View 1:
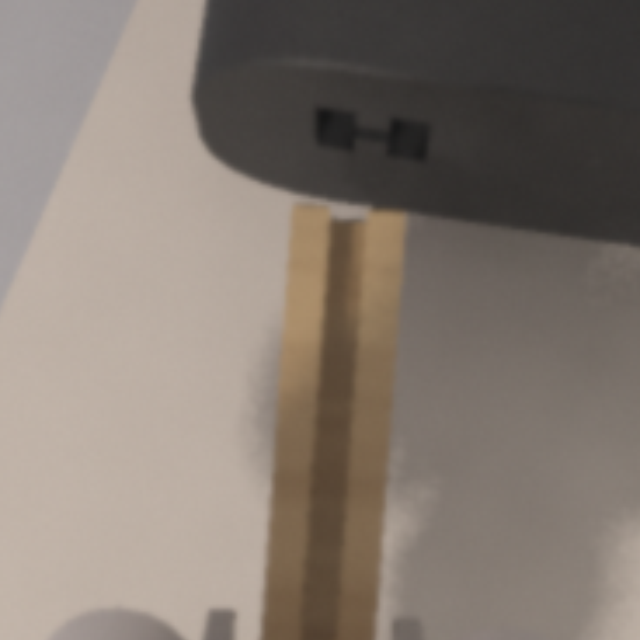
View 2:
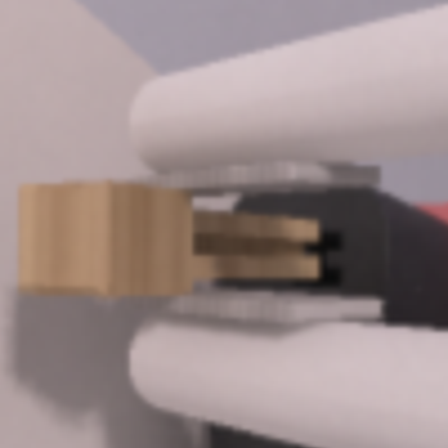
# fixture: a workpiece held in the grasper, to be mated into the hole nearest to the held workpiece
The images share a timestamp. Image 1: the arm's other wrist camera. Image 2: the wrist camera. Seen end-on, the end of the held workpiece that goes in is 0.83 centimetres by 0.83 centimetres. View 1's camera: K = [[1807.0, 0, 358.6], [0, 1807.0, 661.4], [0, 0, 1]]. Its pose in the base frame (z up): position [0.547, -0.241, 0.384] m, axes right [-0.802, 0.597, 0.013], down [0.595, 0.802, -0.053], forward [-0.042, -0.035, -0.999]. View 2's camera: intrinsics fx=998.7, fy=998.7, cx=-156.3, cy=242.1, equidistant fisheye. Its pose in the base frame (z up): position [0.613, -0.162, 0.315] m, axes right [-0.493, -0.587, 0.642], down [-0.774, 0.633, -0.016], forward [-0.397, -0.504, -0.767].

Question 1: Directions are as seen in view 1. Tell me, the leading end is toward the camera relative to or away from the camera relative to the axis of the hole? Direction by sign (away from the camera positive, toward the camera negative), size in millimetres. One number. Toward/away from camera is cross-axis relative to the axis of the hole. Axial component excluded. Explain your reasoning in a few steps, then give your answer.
View 1: leading end at (348, 223), hole at (371, 135)
View 2: leading end at (294, 249), hole at (317, 258)
Let g be the gap along the axis, d the offset away from view 1's camera, and s the offset to the right in view 1
s ≈ -0.8 mm
In view 1 it looks 6.6 mm out along the axis: 0.94 g + 0.33 d = 6.6
In view 2 it looks 3.9 mm out along the axis: 0.4 g + 0.9 d - 0.16 s = 3.9
Solving: g = 6.6 mm, d = 1.3 mm
So: +1.3
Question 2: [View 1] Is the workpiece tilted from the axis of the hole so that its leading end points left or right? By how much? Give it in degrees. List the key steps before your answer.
Leading end at (348, 223)
30 mm back along its center line: (319, 620)
If it were straight, that would be at (289, 618)
The difference has a component of 30.6 px right
At about 13.54 px/mm, that's 30.6 / 13.54 = 2.3 mm
Its rear end leans asin(2.3 / 30) = 4° that way, so its leading end points left
So: Left, 4°
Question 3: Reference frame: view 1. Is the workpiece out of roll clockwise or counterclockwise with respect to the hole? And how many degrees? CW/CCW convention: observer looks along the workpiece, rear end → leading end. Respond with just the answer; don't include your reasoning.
Clockwise, 1°
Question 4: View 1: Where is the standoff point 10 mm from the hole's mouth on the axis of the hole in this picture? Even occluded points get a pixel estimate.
(352, 266)
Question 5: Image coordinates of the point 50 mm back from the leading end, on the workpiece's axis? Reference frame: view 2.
(120, 241)
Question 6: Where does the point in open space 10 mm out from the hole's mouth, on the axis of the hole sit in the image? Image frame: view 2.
(292, 252)
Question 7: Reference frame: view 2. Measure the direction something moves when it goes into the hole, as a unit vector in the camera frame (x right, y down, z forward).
[0.76, 0.10, 0.64]
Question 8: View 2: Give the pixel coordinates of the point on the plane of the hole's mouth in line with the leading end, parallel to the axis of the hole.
(310, 253)
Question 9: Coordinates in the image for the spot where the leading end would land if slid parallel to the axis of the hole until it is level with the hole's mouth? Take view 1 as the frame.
(360, 139)
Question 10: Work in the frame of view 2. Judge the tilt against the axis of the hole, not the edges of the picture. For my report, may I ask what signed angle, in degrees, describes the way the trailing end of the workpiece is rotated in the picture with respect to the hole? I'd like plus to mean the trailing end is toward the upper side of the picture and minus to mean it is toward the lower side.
-4°
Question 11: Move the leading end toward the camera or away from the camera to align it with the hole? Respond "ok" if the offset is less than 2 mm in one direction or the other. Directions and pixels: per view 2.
ok
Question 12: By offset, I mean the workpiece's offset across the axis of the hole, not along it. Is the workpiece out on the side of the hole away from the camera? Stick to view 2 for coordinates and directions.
Yes
